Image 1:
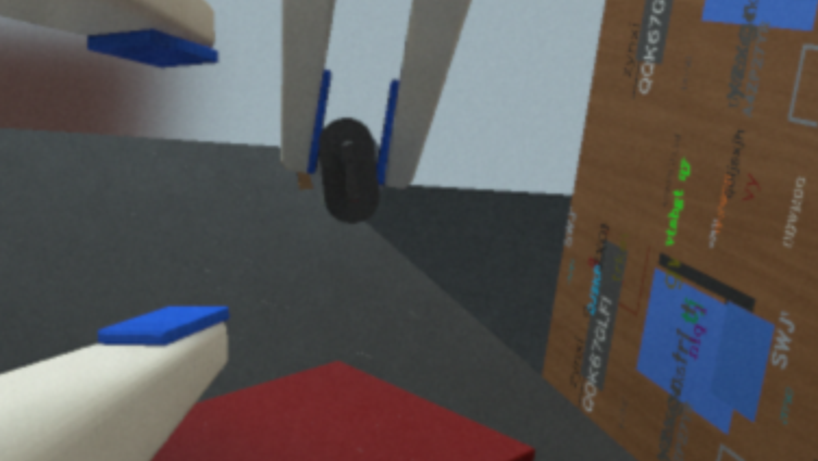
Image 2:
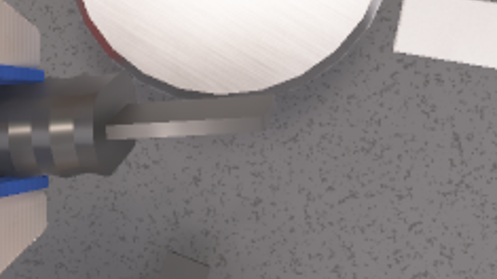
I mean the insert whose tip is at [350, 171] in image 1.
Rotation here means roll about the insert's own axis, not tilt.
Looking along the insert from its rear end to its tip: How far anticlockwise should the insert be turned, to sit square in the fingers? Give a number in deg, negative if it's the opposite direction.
16
